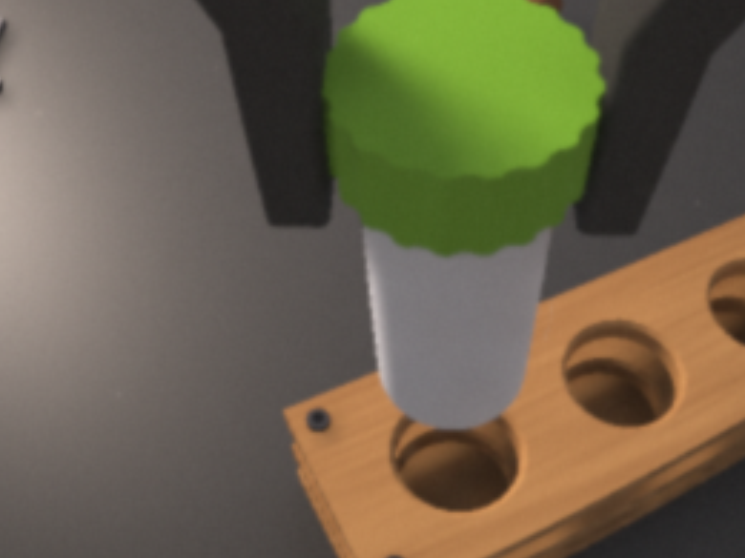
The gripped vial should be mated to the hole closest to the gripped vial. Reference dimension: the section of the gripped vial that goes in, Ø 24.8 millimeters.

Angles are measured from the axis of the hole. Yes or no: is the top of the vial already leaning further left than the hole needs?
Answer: yes
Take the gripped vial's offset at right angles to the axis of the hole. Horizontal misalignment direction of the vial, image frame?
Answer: left
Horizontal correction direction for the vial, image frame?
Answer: right
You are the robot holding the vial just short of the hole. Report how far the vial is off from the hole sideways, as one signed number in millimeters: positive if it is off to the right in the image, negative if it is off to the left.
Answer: -3 mm
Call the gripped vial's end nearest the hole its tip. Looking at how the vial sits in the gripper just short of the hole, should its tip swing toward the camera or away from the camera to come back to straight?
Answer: Its tip should swing 3° toward the camera.
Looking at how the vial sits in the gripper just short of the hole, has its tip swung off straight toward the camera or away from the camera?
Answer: Its tip has swung 3° away from the camera.
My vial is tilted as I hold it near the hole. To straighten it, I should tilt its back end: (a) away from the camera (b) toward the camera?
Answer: a
